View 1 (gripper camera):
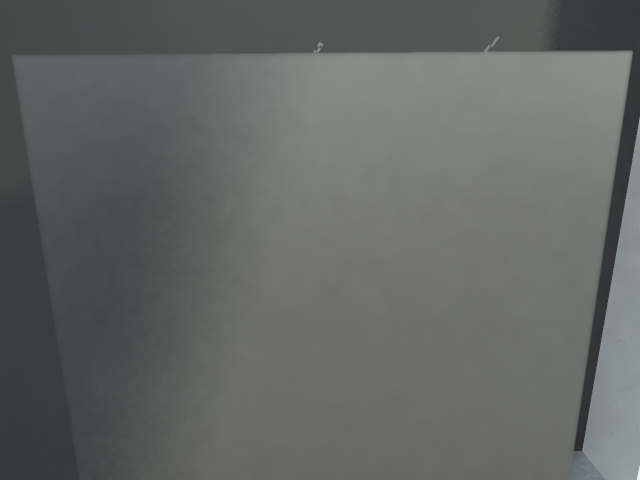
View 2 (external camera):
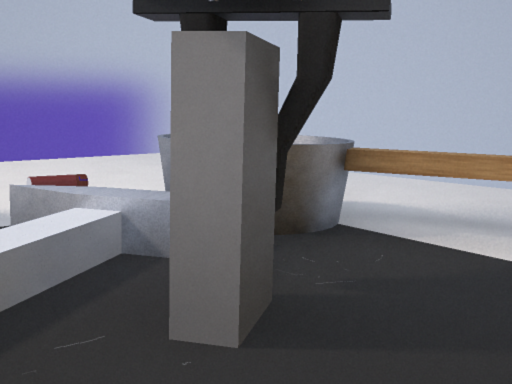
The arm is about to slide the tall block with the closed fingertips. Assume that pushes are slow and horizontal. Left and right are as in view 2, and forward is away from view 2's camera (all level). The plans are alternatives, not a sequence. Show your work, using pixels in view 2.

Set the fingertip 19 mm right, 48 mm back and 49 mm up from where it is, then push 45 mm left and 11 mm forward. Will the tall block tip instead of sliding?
Center of mass: (228, 183)
Path: (316, 92) to (188, 89)
The push is 84 mm up, and the edge of the base is 12 mm past the center of mass.
Tipping takes table friction over about 0.1, and most tables have more.
Answer: Yes.

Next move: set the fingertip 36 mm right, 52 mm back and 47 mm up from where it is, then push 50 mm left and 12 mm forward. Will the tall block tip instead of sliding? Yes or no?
Center of mass: (228, 183)
Path: (365, 100) to (220, 96)
The push is 82 mm up, and the edge of the base is 12 mm past the center of mass.
Tipping takes table friction over about 0.1, and most tables have more.
Answer: Yes
